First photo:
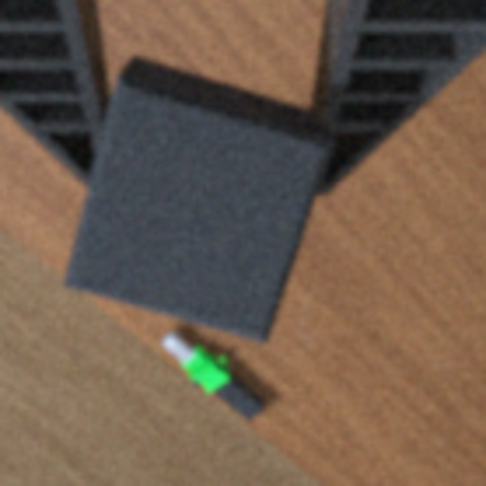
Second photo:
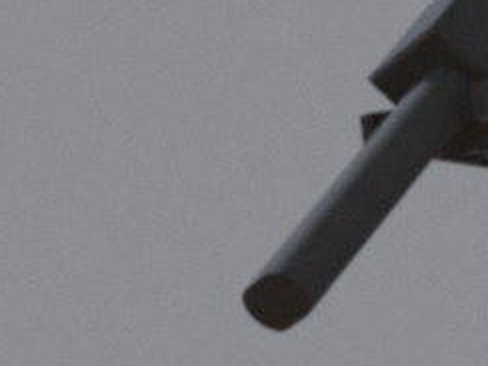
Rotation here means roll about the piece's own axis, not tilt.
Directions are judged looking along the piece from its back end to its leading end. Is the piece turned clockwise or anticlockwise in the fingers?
Clockwise
